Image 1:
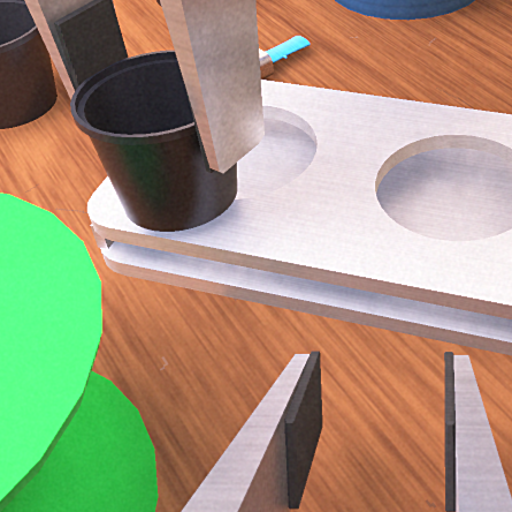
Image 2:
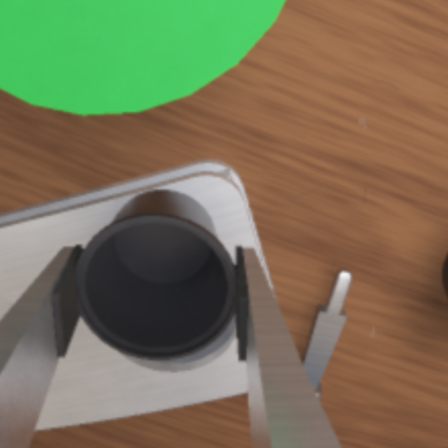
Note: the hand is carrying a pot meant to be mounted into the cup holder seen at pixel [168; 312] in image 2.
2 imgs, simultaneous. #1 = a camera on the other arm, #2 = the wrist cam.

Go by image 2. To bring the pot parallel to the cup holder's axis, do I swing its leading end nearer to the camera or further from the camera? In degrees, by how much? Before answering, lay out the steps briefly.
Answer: If it were straight, the pot would be seen about 23° from end-on
It's seen about 24° from end-on
Its back end leans 24 - 23 = 1° further from the camera, so its leading end points nearer to the camera
So: 1 deg further
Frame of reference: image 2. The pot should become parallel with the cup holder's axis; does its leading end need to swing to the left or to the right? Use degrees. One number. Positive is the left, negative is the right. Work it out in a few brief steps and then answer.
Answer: Leading end at (163, 238)
30 mm back along its center line: (155, 291)
If it were straight, that would be at (151, 287)
The difference has a component of 4.9 px to the right
At about 4.38 px/mm, that's 4.9 / 4.38 = 1.1 mm
Its back end leans asin(1.1 / 30) = 2° that way, so its leading end points to the left
So: -2
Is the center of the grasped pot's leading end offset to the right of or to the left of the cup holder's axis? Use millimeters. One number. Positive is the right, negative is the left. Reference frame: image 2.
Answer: -5.5
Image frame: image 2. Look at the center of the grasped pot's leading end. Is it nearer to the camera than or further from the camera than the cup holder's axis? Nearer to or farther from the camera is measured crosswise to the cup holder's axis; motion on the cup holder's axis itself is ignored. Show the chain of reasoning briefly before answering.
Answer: Image 2: leading end at (163, 238), cup holder at (168, 312)
Image 1: leading end at (181, 194), cup holder at (240, 149)
Let g be the gap along the axis, d the offset away from image 2's camera, and s the offset to the right in image 2
s ≈ -5.5 mm
In image 2 it looks -19.4 mm out along the axis: 0.48 g + 0.87 d + 0.03 s = -19.4
In image 1 it looks -8.8 mm out along the axis: 0.8 g + 0.32 d + 0.51 s = -8.8
Solving: g = 1.7 mm, d = -23.1 mm
So: nearer
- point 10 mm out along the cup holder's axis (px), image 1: (235, 118)
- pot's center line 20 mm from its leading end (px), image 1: (165, 128)
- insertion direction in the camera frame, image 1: [0.03, 0.77, 0.63]
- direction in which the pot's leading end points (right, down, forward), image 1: [0.04, 0.80, 0.60]
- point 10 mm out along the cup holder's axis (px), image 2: (165, 329)
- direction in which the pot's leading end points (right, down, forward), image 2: [0.06, -0.22, 0.97]
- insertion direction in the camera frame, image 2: [0.09, -0.18, 0.98]
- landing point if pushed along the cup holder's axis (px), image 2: (164, 236)
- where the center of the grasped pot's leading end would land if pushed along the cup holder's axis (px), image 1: (182, 199)
